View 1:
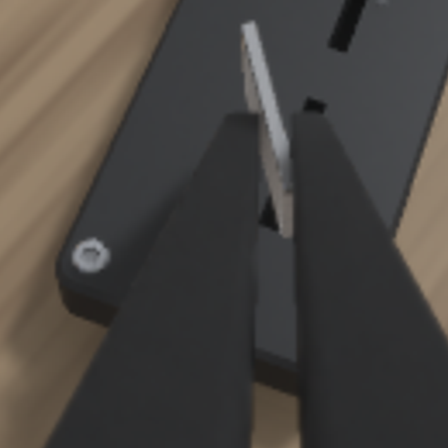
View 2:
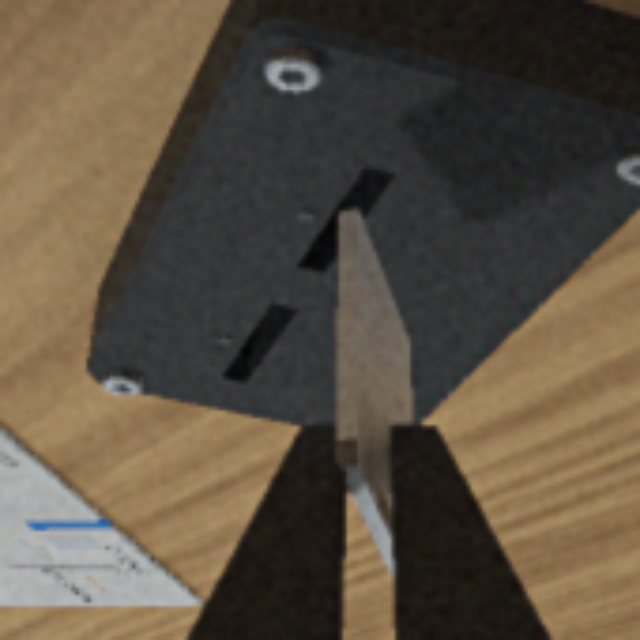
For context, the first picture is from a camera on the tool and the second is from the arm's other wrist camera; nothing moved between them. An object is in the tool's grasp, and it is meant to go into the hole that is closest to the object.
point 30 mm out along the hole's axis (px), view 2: (321, 461)
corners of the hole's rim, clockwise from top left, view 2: (365, 166), (396, 174), (324, 273), (296, 266)
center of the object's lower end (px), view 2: (376, 279)
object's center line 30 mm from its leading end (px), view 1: (269, 108)
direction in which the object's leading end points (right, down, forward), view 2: [0.00, -0.84, 0.55]
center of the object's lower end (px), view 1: (270, 164)

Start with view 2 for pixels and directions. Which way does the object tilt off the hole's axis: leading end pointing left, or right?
left

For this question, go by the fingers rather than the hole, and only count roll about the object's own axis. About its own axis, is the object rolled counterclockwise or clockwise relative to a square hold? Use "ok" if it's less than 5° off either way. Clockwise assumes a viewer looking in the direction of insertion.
counterclockwise
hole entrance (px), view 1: (293, 162)
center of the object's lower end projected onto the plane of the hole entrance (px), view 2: (383, 201)
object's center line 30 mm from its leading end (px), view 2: (377, 510)
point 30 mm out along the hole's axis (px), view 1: (311, 72)
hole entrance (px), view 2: (343, 222)

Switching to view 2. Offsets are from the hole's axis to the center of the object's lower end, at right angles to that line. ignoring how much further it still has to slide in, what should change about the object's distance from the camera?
make it farther

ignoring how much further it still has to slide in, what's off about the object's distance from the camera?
it's too close
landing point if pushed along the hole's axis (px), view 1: (265, 191)
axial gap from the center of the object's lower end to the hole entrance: 10 mm

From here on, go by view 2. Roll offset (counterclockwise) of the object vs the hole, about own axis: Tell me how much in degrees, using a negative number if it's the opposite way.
34

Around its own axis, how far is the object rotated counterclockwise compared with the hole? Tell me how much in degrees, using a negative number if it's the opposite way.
34

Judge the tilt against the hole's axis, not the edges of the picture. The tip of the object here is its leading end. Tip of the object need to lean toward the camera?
Yes

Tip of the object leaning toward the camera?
No

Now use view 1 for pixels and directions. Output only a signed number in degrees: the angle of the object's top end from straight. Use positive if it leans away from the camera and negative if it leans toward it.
-12

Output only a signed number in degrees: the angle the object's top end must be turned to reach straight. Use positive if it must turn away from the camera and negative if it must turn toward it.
12
